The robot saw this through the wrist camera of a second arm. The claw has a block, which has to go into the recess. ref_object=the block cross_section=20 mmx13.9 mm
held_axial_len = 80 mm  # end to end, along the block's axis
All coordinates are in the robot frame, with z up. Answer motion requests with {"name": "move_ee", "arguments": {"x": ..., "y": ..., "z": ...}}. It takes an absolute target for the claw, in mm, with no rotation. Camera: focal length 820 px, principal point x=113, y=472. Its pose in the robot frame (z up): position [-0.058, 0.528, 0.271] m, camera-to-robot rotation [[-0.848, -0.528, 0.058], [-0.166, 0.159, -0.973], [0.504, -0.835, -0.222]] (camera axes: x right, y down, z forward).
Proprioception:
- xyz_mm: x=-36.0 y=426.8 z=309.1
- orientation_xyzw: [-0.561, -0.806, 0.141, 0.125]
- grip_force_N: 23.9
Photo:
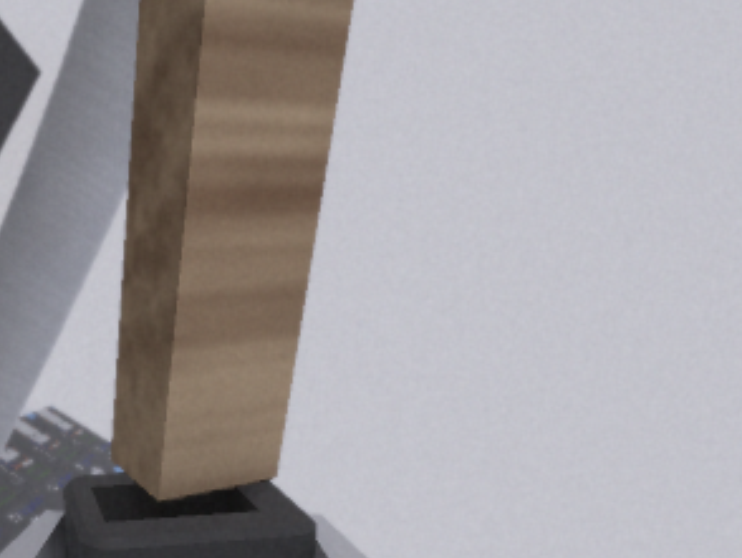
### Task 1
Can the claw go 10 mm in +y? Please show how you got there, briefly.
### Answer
Now at x=-36.0 y=426.8 z=309.1
Move by x=0.0 y=10.0 z=0.0
x: -36.0 + 0.0 = -36.0
y: 426.8 + 10.0 = 436.8
z: 309.1 + 0.0 = 309.1
=> {"name": "move_ee", "arguments": {"x": -36.0, "y": 436.8, "z": 309.1}}
